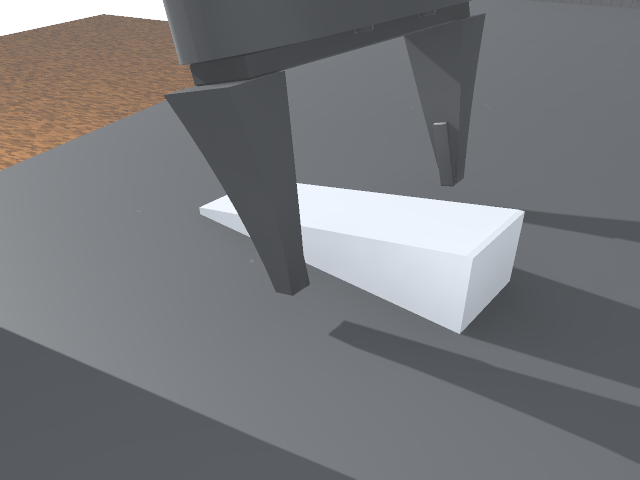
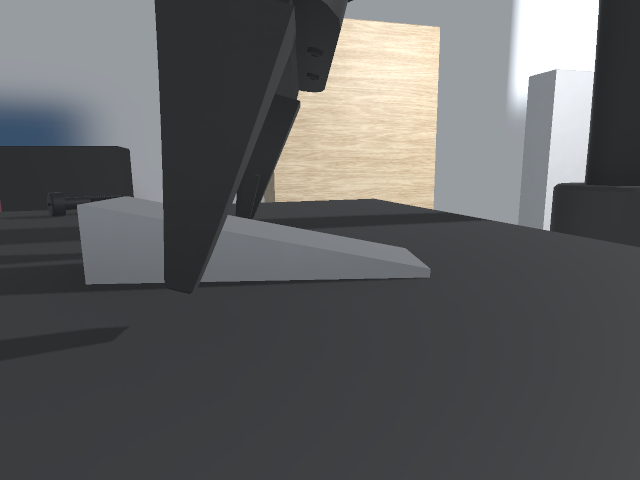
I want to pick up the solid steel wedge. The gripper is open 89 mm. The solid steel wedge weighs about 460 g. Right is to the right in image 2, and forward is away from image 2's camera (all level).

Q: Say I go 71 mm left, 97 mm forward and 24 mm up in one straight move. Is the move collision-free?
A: No.
